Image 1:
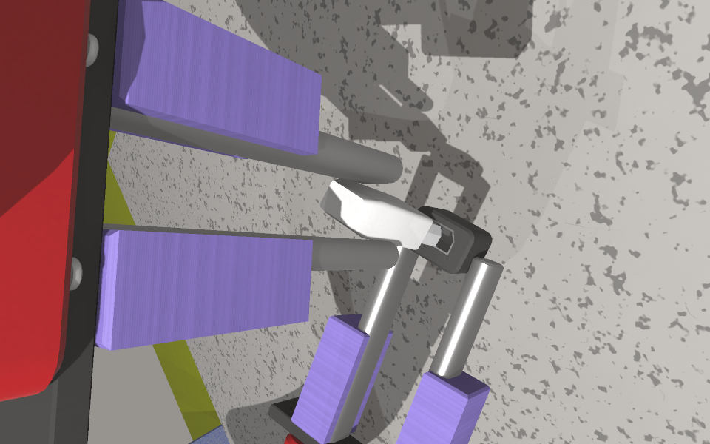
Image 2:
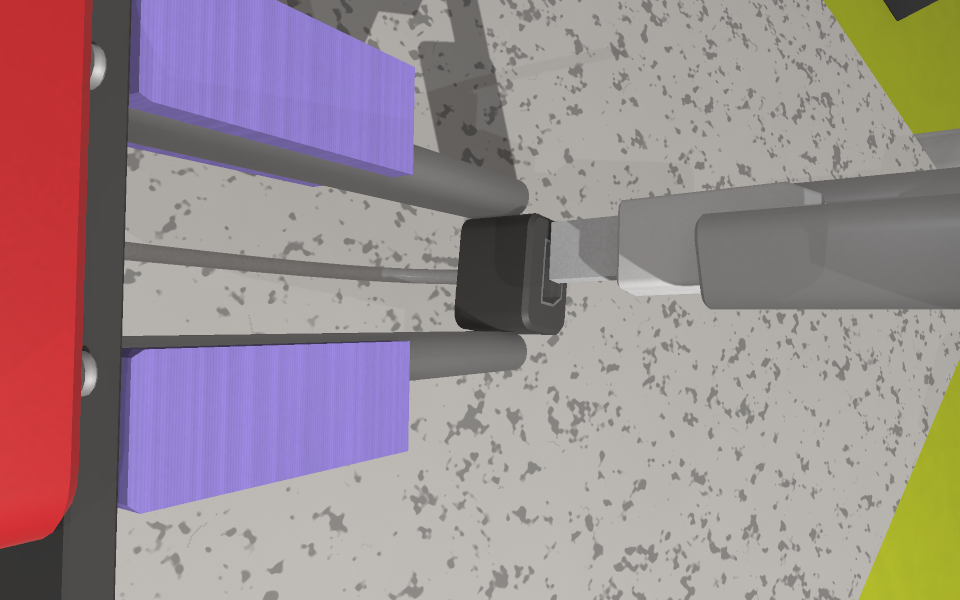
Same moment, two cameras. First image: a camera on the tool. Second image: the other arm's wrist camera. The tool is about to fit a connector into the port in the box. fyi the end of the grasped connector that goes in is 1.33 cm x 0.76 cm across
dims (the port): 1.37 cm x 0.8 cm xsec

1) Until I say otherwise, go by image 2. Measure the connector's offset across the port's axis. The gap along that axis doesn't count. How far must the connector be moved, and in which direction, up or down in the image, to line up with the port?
4.5 mm down
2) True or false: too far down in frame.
False
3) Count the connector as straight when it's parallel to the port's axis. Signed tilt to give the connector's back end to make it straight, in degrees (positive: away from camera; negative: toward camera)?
-5°
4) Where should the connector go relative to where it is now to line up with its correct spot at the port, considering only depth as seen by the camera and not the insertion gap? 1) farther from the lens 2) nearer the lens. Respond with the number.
2
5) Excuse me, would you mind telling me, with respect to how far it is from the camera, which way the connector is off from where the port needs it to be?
Too far from the camera
